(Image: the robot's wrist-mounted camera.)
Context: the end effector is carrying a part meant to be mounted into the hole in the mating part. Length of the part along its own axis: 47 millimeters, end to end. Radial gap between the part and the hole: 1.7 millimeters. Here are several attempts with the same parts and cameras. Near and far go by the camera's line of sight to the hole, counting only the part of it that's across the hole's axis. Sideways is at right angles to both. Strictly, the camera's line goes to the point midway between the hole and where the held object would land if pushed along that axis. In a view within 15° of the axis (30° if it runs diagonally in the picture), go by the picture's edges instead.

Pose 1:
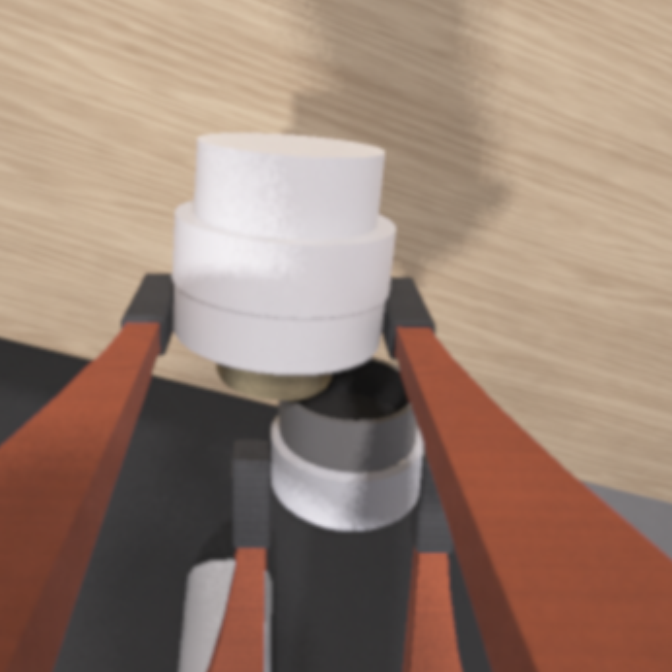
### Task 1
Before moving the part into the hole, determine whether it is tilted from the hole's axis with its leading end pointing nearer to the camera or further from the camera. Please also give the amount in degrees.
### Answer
nearer, 4.2°
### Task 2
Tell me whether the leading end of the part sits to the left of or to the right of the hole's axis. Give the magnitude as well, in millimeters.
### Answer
left, 15.8 mm
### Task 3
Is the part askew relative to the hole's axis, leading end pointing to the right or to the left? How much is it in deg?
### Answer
left, 3.2°
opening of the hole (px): (348, 385)
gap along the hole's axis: 4.9 mm

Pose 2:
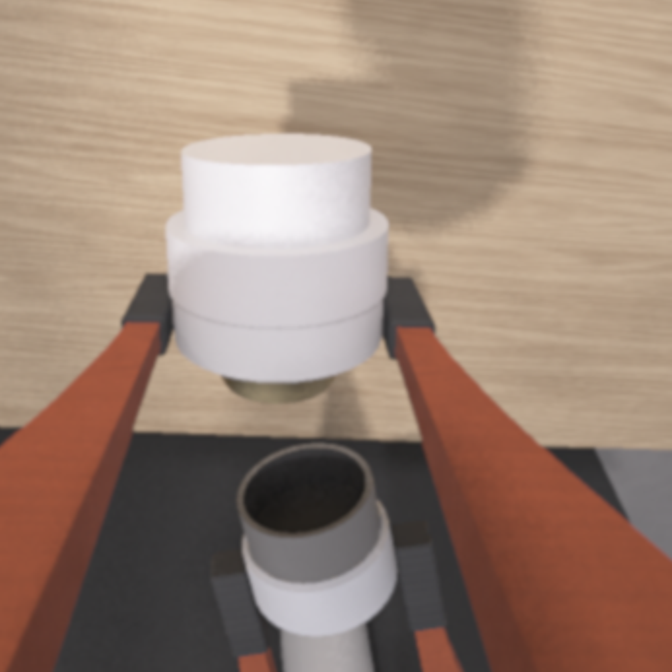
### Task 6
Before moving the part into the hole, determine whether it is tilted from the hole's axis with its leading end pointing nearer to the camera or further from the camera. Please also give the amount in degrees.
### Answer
0.0°
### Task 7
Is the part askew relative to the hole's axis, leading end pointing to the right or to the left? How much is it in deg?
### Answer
left, 11.5°
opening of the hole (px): (303, 486)
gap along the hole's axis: 26.9 mm

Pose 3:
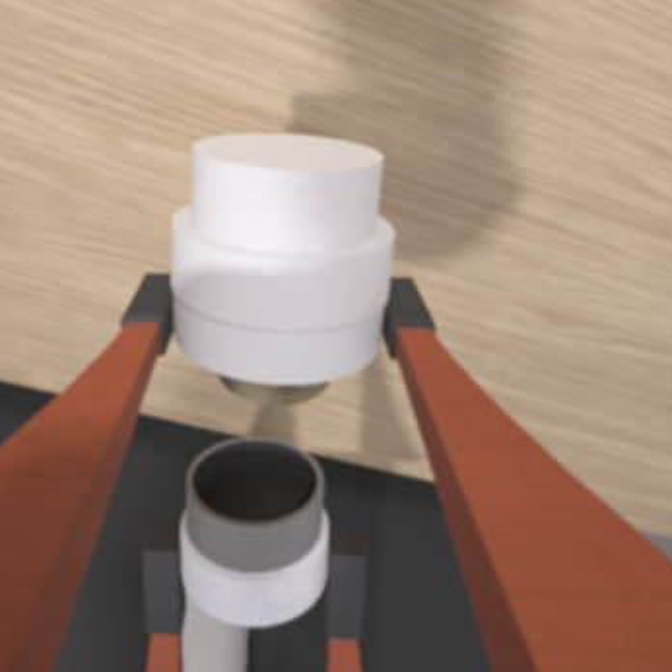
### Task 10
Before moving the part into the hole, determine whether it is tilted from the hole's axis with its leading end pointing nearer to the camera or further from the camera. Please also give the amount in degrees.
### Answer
0.0°
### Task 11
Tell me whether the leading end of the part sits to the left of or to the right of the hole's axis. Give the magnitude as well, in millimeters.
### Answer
right, 3.8 mm
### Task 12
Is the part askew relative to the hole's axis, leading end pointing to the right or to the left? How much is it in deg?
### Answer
left, 2.4°
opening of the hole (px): (255, 477)
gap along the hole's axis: 24.4 mm

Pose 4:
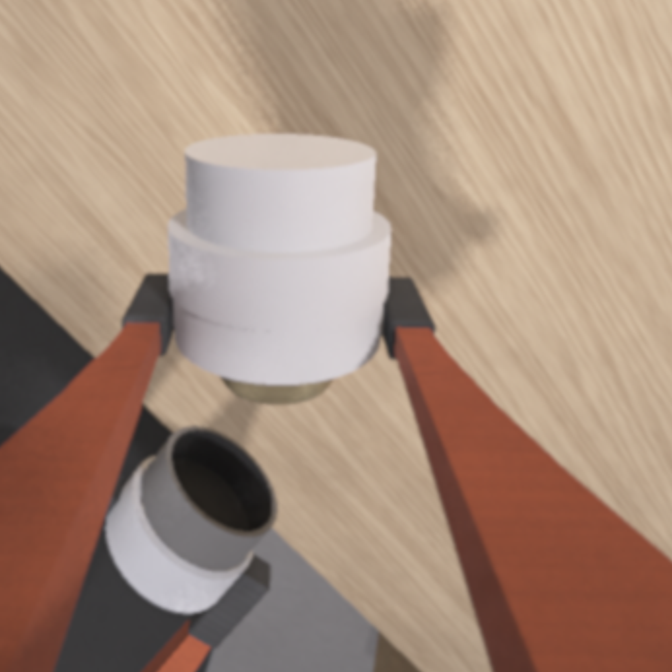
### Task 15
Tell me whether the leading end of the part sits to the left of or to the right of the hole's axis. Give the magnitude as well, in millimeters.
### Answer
left, 4.8 mm
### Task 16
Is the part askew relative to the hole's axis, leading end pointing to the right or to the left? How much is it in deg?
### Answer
right, 32.8°
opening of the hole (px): (223, 477)
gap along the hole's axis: 29.3 mm

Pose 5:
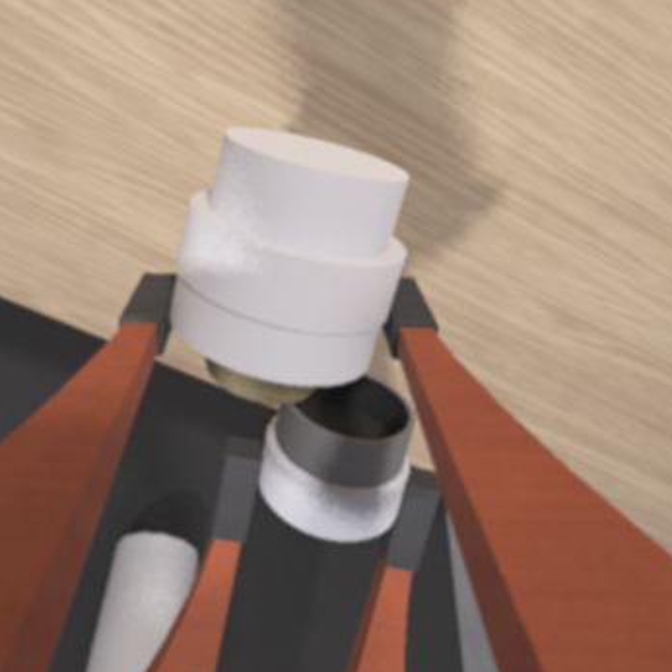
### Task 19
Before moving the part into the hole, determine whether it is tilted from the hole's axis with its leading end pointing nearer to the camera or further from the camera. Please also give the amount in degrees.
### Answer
nearer, 2.9°
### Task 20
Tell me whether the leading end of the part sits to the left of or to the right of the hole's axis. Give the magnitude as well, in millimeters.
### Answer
left, 19.7 mm
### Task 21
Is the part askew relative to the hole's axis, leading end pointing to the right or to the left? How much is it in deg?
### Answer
left, 2.8°
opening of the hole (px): (348, 401)
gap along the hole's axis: 7.6 mm

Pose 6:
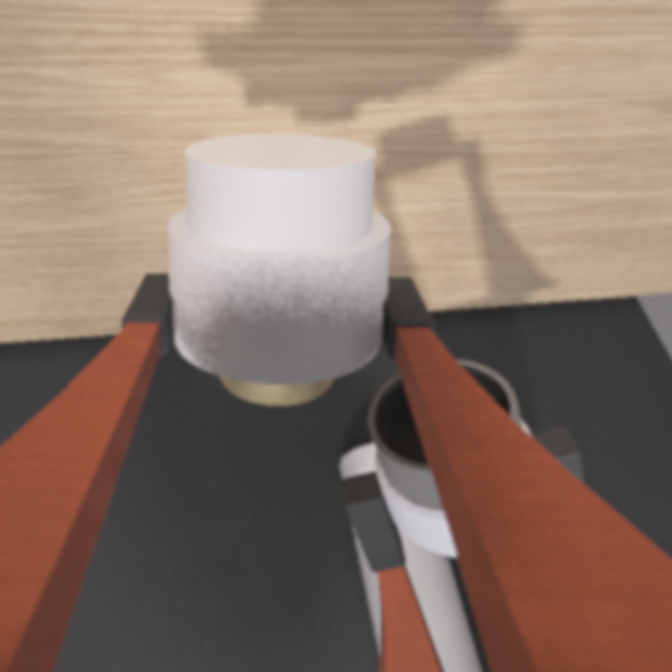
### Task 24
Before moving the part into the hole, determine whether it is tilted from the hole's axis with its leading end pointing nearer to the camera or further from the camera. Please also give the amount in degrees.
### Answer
nearer, 9.9°
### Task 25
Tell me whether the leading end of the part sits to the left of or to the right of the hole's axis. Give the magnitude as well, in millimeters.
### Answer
left, 29.0 mm
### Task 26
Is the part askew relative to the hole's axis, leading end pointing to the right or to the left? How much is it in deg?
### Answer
left, 19.4°
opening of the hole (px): (440, 410)
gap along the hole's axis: 13.5 mm

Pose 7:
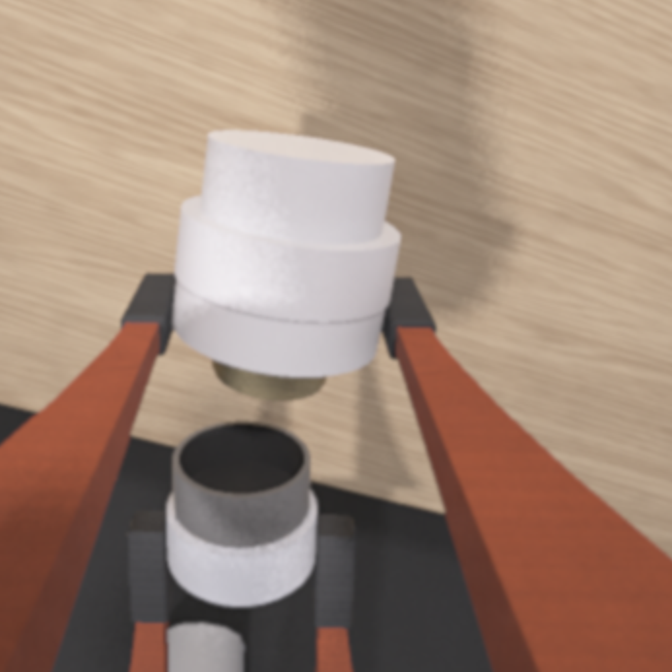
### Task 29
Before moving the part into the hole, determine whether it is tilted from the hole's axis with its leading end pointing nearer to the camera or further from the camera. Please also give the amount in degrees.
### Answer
further, 0.5°
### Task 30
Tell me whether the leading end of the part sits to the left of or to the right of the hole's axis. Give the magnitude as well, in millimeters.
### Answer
right, 5.4 mm
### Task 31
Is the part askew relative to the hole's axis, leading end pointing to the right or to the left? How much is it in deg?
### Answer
left, 6.9°
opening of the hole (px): (242, 455)
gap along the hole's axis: 20.0 mm

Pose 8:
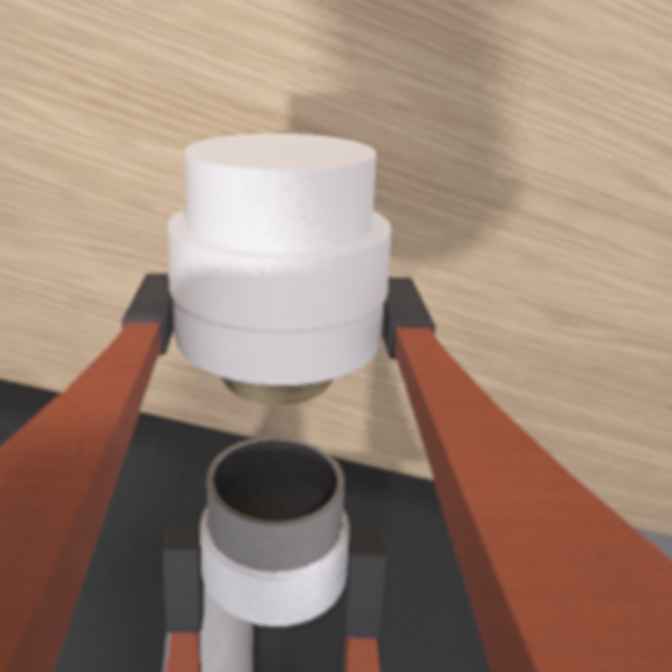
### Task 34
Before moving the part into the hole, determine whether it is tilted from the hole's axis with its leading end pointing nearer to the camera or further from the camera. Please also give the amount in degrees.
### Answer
0.0°
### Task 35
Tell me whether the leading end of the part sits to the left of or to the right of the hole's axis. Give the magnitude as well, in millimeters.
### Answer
0.0 mm
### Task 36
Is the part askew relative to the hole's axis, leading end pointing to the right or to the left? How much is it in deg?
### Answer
0.0°
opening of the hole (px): (275, 477)
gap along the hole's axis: 24.6 mm
